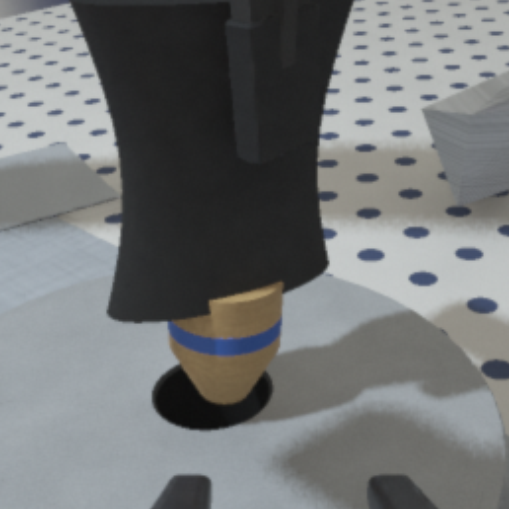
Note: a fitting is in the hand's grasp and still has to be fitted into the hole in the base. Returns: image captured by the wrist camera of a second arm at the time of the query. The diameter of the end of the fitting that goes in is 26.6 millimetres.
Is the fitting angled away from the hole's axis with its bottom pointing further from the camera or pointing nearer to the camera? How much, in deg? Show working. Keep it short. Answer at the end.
Bottom at (224,389)
50 mm back along its center line: (225,190)
If it were straight, that would be at (202,194)
The difference has a component of 2.2 px further from the camera
At about 2.01 px/mm, that's 2.2 / 2.01 = 1.1 mm
Its rear end leans asin(1.1 / 50) = 1° that way, so its bottom points nearer to the camera
Answer: 1° nearer
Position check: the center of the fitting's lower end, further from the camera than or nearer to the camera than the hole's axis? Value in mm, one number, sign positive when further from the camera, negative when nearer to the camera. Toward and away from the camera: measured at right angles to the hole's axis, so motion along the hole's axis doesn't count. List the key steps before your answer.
Bottom at (224,389), hole at (212,390)
Gap along the axis ≈ 3.2 mm
Pushed straight in, it lands at (225,399)
Its miss has a component of 10.5 px nearer to the camera
Scale that way ≈ 2.4 px/mm
Offset = 10.5 / 2.4 = 4.4 mm
Answer: -4.4
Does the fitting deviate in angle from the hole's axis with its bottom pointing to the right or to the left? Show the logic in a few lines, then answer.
Bottom at (224,389)
50 mm back along its center line: (225,190)
If it were straight, that would be at (202,194)
The difference has a component of 23.7 px to the right
At about 4.9 px/mm, that's 23.7 / 4.9 = 4.8 mm
Its rear end leans asin(4.8 / 50) = 6° that way, so its bottom points to the left
Answer: left
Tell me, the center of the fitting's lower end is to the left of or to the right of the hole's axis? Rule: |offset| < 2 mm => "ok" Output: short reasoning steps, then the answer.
Bottom at (224,389), hole at (212,390)
Gap along the axis ≈ 3.2 mm
Pushed straight in, it lands at (225,399)
Its miss has a component of 12.3 px to the right
Scale that way ≈ 3.89 px/mm
Offset = 12.3 / 3.89 = 3.2 mm
Answer: right
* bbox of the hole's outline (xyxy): [155, 357, 268, 427]
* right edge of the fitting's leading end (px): (248,388)
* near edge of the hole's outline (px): (216,427)
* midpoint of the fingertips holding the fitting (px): (229,132)
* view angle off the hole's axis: 53°
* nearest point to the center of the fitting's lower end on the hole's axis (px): (210,380)
